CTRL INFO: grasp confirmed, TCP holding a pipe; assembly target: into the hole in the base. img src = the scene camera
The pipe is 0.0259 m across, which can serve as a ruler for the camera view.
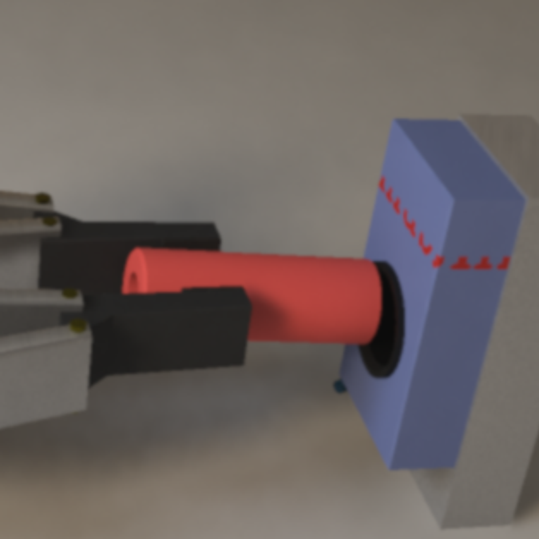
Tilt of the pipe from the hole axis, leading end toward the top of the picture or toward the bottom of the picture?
down
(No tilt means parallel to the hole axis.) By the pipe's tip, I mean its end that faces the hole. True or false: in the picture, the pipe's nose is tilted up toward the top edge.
False
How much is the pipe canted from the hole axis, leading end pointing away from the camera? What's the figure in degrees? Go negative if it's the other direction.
2.1
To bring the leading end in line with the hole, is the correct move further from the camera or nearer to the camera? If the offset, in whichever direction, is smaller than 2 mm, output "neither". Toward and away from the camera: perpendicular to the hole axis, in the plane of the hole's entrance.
nearer
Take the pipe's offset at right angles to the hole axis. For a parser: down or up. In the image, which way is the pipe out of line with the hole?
up
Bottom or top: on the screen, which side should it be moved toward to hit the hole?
bottom
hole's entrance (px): (376, 319)
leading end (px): (364, 301)
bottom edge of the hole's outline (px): (376, 365)
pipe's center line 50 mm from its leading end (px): (205, 295)
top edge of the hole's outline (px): (375, 273)
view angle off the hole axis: 68.6°
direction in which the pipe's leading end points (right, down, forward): [0.95, 0.04, 0.30]
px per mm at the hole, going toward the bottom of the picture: 3.3
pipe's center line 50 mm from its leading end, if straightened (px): (203, 303)
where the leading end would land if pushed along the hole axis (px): (371, 301)
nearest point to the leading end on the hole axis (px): (368, 319)
